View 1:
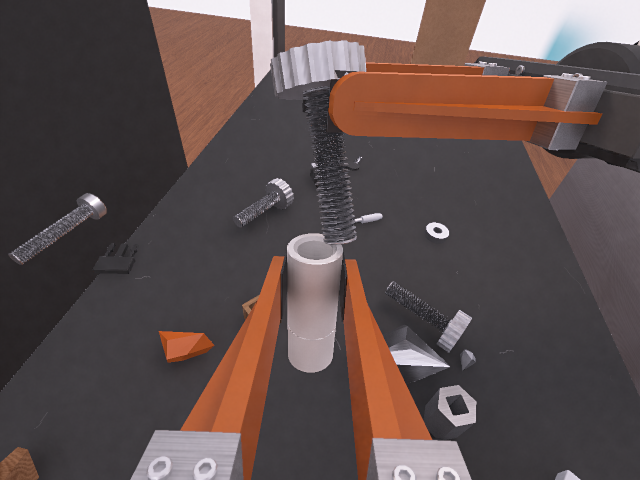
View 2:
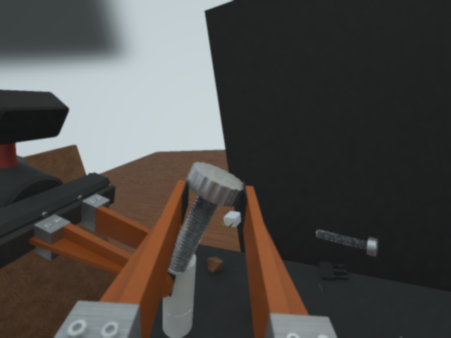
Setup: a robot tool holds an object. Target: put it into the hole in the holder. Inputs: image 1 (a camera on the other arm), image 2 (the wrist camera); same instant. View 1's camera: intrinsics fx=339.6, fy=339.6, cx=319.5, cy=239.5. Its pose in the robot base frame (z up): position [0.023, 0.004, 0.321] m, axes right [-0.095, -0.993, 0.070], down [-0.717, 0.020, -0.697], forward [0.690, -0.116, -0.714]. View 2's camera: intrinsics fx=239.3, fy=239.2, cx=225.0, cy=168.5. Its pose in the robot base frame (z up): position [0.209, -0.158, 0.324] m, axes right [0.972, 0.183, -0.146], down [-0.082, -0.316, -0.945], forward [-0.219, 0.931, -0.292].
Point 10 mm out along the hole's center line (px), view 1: (316, 228)
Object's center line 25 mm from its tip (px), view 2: (189, 238)
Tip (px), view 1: (340, 240)
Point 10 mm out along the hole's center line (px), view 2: (180, 247)
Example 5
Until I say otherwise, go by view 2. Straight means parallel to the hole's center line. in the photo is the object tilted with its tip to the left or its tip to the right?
left
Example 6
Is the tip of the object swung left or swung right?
It's swung left.
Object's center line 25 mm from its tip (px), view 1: (333, 185)
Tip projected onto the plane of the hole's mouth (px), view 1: (339, 245)
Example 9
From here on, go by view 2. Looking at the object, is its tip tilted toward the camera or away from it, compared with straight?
toward
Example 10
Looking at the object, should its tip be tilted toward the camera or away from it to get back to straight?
away
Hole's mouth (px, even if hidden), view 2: (179, 258)
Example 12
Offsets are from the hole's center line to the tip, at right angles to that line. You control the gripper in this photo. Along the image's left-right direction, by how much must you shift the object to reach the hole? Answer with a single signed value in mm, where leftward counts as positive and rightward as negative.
-2.8 mm
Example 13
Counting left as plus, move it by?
-2.8 mm
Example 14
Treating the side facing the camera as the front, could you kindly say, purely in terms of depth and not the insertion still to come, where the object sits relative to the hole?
In front of it
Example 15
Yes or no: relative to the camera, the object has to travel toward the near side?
No
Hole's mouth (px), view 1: (315, 247)
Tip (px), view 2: (175, 266)
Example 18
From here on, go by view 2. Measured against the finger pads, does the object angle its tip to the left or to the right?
Left
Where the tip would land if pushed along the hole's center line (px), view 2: (175, 269)
